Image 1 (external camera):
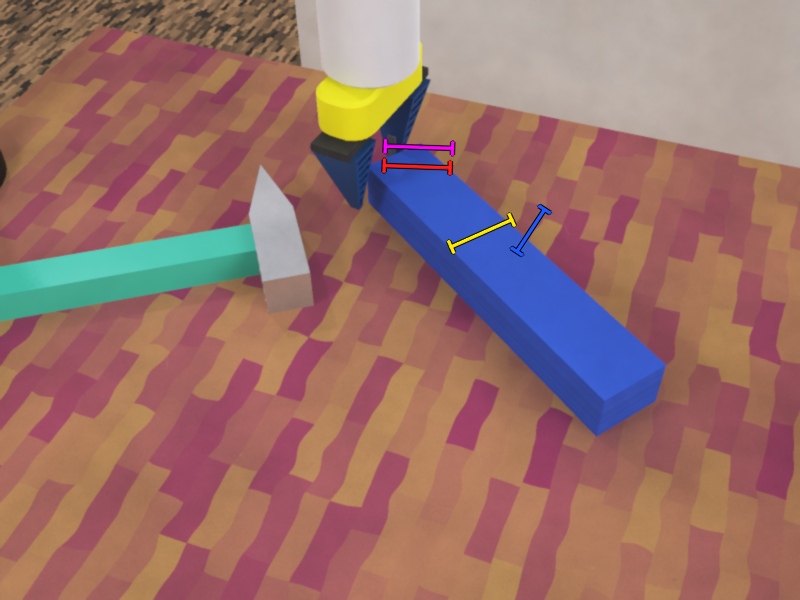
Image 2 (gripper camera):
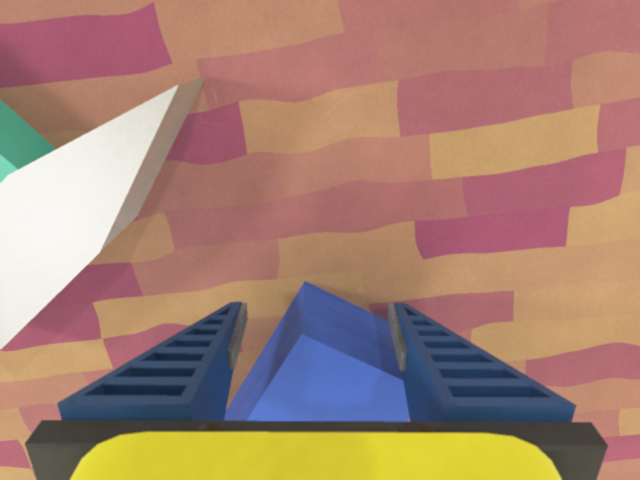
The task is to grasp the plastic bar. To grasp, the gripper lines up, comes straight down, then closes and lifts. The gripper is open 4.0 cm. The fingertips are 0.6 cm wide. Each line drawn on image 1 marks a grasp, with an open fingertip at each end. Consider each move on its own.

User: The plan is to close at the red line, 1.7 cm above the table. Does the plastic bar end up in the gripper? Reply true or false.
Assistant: false

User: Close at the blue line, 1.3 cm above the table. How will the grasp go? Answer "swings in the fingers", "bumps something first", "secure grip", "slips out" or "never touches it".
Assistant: bumps something first

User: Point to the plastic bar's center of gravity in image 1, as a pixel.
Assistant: [498, 273]
